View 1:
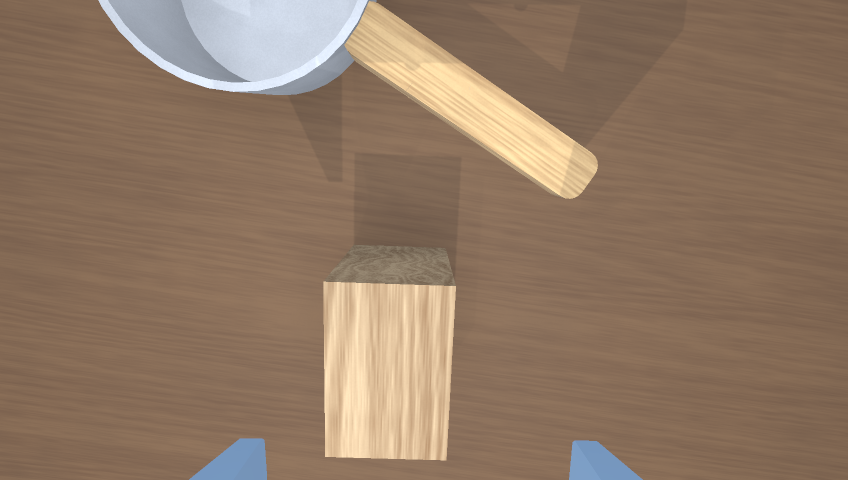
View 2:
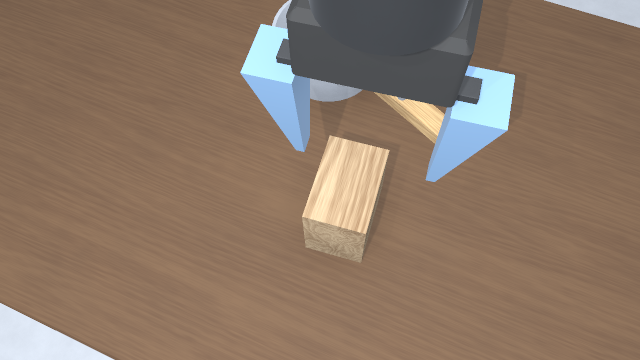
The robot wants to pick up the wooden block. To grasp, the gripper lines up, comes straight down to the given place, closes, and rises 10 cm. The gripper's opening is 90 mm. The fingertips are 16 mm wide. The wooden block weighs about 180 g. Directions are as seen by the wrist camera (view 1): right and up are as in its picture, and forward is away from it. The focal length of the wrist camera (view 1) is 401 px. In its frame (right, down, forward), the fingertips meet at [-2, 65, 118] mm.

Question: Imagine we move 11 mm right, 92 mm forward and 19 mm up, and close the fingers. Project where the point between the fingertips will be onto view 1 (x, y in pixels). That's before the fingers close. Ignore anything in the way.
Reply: [441, 328]

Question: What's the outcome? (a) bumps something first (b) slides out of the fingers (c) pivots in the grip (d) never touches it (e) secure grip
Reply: a

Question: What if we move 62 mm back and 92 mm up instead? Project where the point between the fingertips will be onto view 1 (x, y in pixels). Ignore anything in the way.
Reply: [413, 50]
